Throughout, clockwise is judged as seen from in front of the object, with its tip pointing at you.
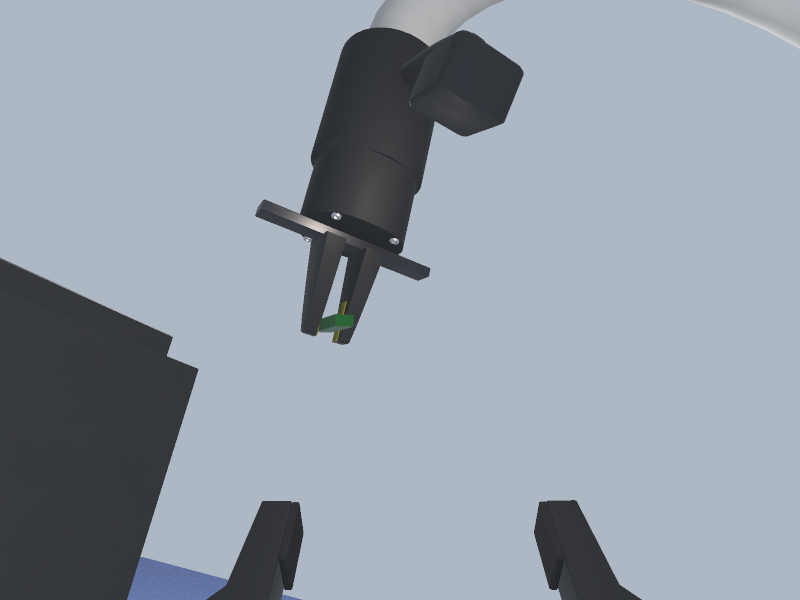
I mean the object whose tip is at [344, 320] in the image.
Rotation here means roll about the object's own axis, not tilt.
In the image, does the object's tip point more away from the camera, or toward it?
Toward
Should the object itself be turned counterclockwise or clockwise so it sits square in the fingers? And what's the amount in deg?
15° clockwise
